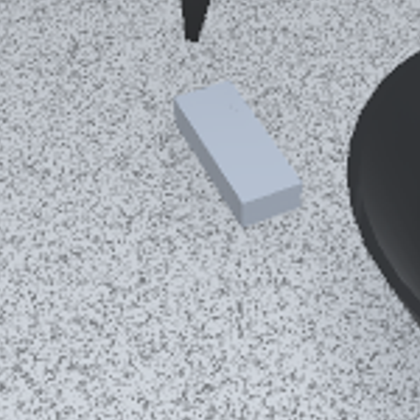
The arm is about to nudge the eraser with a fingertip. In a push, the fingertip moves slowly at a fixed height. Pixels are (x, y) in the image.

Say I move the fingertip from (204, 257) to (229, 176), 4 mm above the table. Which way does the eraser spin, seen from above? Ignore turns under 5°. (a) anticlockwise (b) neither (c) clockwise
a
